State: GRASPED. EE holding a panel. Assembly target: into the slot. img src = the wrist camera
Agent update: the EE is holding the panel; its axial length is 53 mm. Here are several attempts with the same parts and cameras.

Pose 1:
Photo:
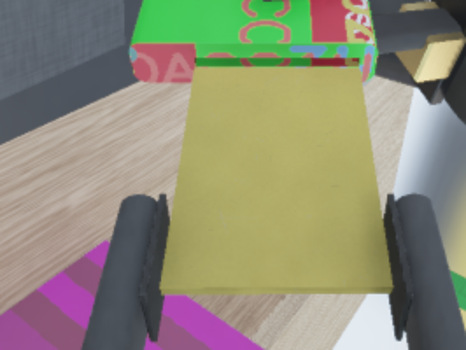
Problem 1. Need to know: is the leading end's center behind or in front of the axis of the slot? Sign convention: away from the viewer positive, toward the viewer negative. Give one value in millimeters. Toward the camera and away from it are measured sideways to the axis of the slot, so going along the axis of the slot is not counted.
0.0
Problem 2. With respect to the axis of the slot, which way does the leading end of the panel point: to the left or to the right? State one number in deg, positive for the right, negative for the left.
0.0
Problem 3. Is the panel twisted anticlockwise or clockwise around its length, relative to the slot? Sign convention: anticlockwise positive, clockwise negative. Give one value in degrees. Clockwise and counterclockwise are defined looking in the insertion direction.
0.0
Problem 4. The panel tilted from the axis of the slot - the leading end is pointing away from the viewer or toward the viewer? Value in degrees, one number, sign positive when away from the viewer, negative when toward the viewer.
0.0

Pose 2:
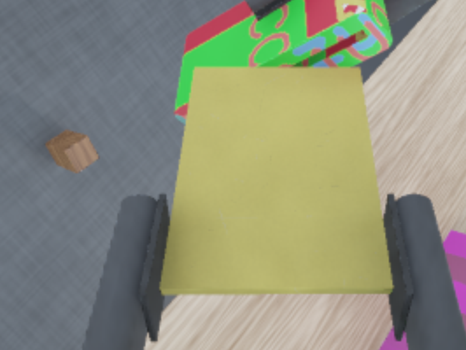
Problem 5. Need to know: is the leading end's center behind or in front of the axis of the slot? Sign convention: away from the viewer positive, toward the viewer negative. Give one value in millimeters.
-0.7
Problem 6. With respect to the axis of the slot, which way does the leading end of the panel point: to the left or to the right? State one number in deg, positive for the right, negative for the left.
0.8
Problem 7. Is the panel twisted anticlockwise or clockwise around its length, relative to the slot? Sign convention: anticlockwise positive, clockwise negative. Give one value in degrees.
-37.0
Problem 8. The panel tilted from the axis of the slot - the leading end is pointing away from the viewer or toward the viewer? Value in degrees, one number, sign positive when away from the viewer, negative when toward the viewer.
0.6

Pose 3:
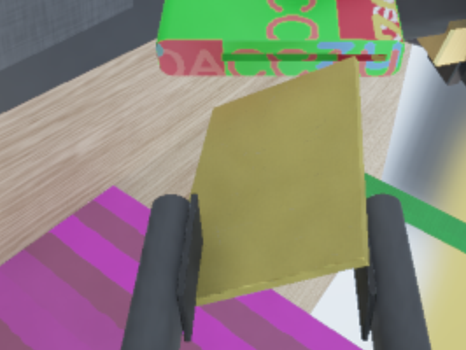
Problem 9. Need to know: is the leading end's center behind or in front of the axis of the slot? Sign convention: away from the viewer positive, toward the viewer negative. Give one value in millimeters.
5.9
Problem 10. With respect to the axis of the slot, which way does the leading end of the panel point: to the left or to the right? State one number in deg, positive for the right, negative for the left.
4.6
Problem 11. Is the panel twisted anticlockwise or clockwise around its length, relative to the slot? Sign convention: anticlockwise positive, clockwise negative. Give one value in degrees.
29.7
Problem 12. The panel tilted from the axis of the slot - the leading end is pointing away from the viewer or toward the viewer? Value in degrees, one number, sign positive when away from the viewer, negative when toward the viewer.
12.8

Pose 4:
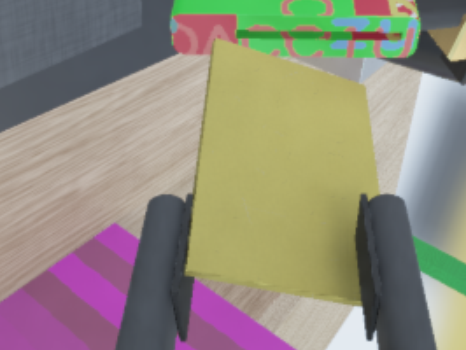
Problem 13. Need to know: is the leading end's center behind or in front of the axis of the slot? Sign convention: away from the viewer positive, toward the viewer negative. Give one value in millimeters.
4.1
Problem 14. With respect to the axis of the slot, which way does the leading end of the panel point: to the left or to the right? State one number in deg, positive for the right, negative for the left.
-0.4
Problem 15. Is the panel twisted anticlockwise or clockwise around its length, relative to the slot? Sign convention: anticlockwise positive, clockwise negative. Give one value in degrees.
-24.9
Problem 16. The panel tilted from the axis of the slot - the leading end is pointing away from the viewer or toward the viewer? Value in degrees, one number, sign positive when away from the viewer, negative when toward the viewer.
-1.5
